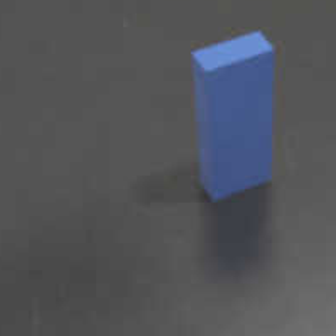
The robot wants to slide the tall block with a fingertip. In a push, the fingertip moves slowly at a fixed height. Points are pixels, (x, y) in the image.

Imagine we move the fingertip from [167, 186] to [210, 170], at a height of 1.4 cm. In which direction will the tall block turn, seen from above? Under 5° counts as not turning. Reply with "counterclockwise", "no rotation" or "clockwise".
no rotation
